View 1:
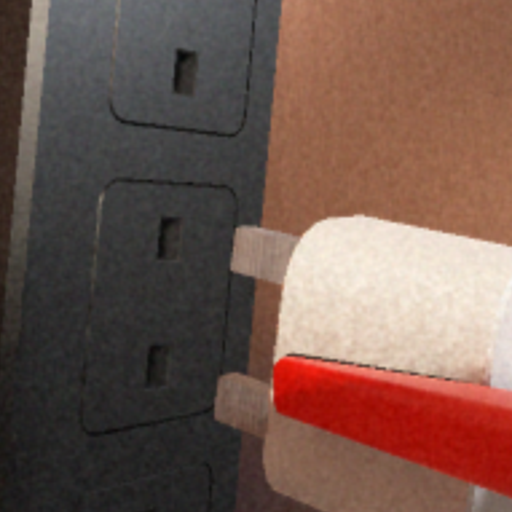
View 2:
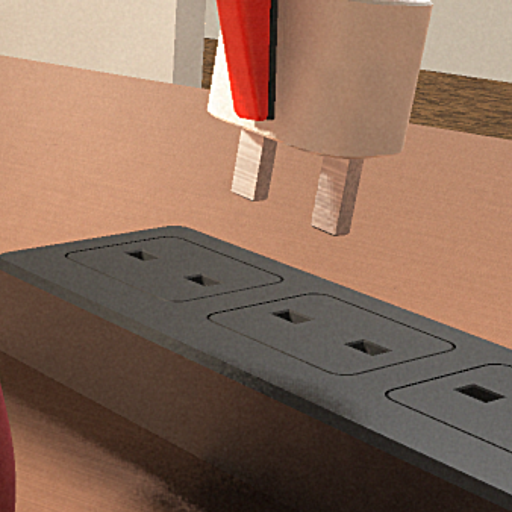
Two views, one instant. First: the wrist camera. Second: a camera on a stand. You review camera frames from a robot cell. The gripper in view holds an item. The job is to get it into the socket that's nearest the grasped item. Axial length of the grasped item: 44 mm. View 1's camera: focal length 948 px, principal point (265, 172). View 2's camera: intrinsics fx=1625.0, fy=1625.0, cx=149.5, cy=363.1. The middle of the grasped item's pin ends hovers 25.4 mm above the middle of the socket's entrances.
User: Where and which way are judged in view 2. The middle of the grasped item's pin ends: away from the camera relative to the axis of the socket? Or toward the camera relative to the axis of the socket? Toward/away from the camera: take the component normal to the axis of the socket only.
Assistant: toward
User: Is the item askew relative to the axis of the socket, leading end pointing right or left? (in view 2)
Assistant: left
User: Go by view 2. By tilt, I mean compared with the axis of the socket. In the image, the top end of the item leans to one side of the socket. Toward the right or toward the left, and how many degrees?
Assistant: Toward the right, 6°
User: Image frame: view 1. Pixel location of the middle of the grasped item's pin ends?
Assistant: (230, 321)
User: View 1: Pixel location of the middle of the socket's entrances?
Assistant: (164, 303)
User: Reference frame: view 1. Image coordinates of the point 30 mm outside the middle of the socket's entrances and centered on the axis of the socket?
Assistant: (303, 335)
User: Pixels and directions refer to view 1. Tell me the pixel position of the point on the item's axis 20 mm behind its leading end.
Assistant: (347, 357)
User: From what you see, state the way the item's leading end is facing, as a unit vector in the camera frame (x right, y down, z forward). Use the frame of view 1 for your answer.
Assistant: [-0.80, -0.15, 0.58]
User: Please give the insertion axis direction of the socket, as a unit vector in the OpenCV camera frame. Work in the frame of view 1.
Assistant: [-0.77, -0.07, 0.63]
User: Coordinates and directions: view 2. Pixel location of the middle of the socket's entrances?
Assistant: (329, 331)
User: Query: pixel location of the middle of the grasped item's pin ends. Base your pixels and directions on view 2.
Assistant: (288, 213)
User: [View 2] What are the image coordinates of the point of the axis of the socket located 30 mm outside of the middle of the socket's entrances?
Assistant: (341, 185)
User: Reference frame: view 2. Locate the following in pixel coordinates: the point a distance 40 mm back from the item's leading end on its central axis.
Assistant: (326, 5)
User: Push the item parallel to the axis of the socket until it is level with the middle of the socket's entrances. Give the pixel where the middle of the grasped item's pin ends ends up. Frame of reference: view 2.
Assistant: (278, 338)
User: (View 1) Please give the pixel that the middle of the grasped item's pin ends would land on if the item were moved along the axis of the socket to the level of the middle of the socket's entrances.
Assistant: (114, 294)
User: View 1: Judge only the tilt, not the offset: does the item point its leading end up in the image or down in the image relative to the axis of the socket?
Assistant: up
